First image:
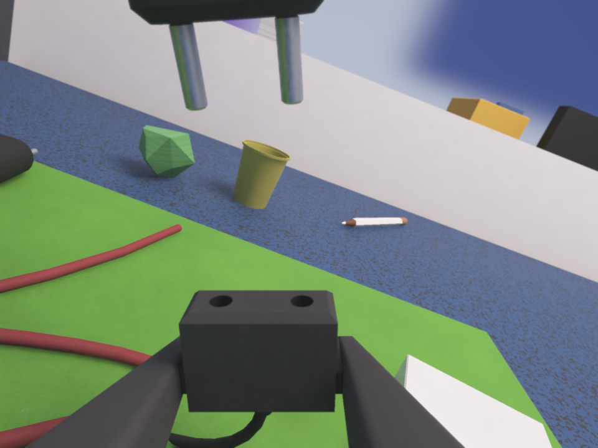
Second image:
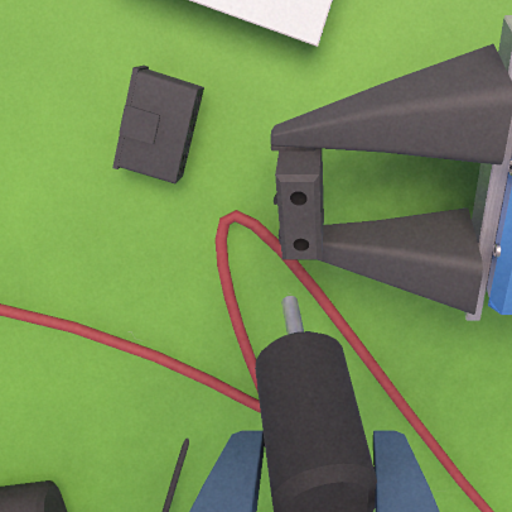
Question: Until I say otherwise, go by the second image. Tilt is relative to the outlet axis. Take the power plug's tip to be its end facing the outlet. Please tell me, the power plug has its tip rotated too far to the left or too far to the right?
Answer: Too far to the left.
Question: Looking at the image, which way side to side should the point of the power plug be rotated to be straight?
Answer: Right
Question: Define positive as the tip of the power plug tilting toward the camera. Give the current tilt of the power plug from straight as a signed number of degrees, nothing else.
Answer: 2
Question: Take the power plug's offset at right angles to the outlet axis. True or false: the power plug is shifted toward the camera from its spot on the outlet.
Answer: False
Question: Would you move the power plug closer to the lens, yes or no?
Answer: Yes
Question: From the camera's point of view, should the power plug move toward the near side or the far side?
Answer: Toward the near side.
